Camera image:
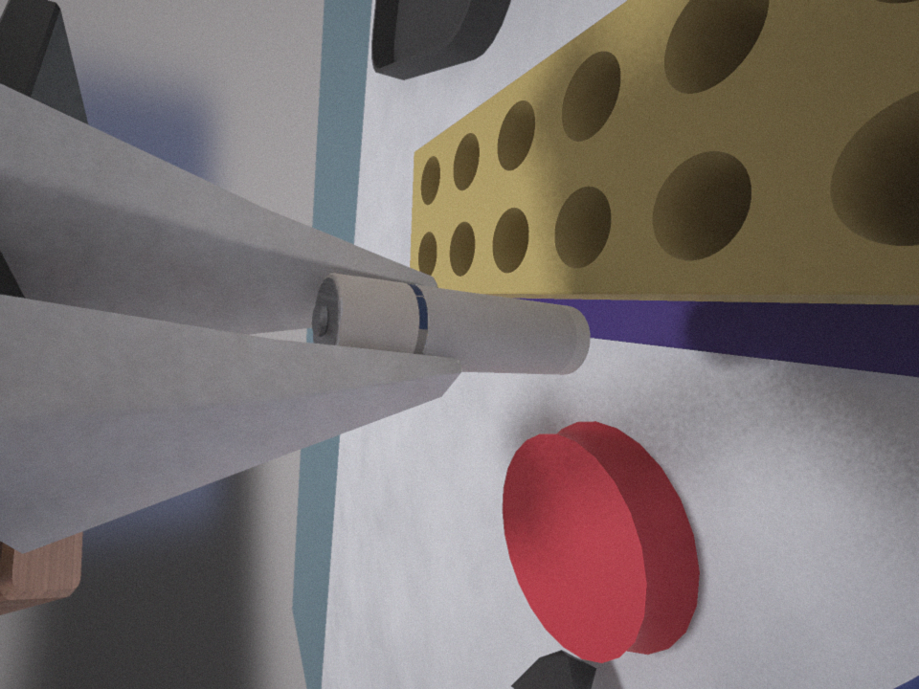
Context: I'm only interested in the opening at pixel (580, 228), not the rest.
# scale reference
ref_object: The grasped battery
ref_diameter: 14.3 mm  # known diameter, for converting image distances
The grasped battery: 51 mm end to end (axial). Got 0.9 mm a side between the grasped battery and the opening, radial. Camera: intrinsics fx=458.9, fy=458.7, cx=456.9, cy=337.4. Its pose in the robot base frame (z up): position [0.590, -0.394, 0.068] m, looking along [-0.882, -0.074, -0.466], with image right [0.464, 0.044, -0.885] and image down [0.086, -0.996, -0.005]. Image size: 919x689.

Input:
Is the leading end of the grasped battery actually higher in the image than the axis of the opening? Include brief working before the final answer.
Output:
Leading end at (564, 340), opening at (580, 228)
Gap along the axis ≈ 0.8 mm
Pushed straight in, it lands at (567, 340)
Its miss has a component of 113.2 px down in the image
Scale that way ≈ 4.92 px/mm
Offset = 113.2 / 4.92 = 23.0 mm
=> no

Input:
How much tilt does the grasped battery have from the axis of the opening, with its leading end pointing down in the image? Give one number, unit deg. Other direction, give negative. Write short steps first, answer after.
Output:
Leading end at (564, 340)
50 mm back along its center line: (324, 320)
If it were straight, that would be at (317, 339)
The difference has a component of 22.6 px up in the image
At about 6.46 px/mm, that's 22.6 / 6.46 = 3.5 mm
Its tail end leans asin(3.5 / 50) = 4° that way, so its leading end points down in the image
=> 4

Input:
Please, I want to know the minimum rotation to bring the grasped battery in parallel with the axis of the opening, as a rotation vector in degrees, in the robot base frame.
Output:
[4, -4, 0]

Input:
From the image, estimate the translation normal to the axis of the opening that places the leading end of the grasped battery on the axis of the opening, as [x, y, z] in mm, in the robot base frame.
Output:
[1.8, 22.9, 0.0]

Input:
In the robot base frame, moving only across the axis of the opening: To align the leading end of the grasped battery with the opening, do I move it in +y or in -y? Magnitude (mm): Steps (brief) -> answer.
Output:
Move down in the image ≈ -23.0 mm, along [-0.07, -1.00, 0.00]
Move away from the camera ≈ -0.2 mm, along [-1.00, 0.07, 0.00]
y: -23.0 × -1.0 + -0.2 × 0.07 = 23.0 mm
=> +y, 23.0 mm

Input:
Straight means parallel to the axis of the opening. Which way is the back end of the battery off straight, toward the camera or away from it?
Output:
Toward the camera, by 4°.

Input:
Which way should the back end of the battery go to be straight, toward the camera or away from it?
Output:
Away from the camera, by 4°.

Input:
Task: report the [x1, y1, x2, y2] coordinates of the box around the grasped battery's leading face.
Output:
[541, 306, 591, 374]

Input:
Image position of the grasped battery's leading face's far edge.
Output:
(541, 335)

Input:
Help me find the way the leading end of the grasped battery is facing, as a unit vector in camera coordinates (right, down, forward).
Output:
[0.85, 0.06, 0.53]

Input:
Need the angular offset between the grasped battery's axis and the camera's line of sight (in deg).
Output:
45°

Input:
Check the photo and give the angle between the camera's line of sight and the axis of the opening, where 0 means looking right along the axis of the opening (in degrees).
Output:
49°

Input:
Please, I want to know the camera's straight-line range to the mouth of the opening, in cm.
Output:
9.8 cm

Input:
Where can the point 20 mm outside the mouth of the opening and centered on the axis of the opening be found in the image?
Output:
(496, 215)

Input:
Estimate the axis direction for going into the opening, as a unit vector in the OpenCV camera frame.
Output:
[0.88, 0.00, 0.47]

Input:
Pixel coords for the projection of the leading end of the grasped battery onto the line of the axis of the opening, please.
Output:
(577, 227)

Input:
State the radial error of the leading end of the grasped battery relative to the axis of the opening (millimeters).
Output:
23.0 mm

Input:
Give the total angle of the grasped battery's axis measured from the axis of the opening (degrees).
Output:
6°
